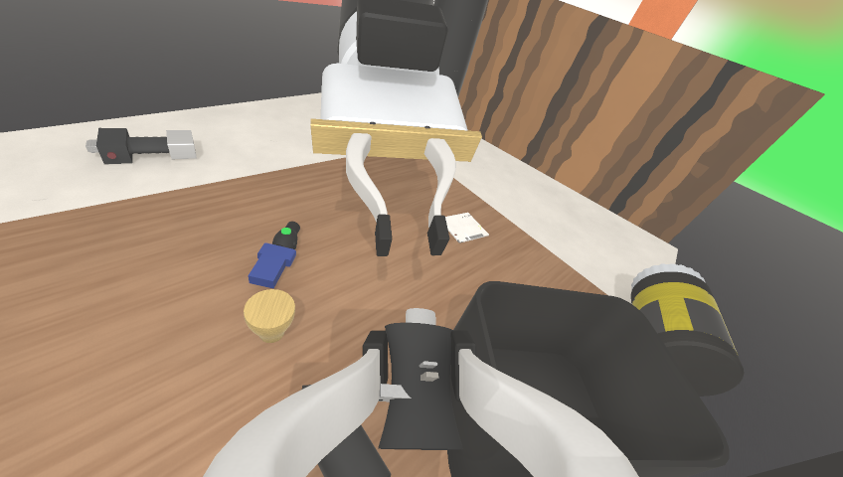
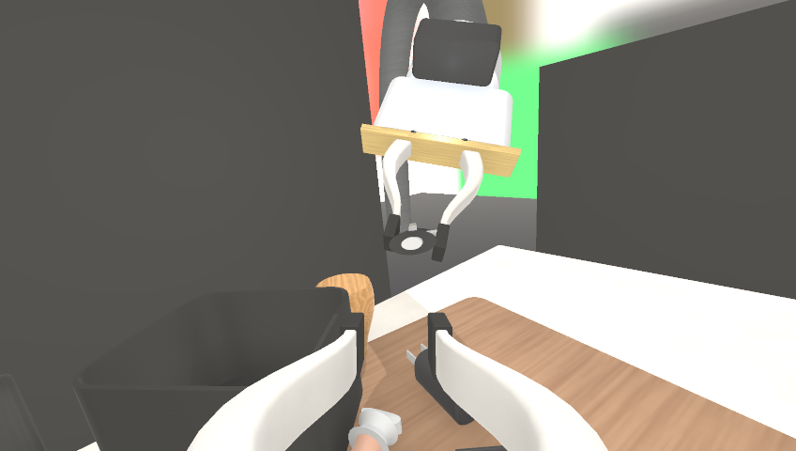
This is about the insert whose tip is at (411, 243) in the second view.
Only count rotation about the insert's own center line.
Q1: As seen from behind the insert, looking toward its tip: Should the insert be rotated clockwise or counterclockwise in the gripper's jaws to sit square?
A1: counterclockwise

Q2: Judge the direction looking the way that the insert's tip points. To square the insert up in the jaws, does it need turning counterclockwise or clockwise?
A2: counterclockwise

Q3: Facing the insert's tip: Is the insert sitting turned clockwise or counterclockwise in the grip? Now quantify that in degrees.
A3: counterclockwise, 19°

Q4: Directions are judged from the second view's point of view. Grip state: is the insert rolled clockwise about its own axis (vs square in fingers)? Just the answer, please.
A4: no
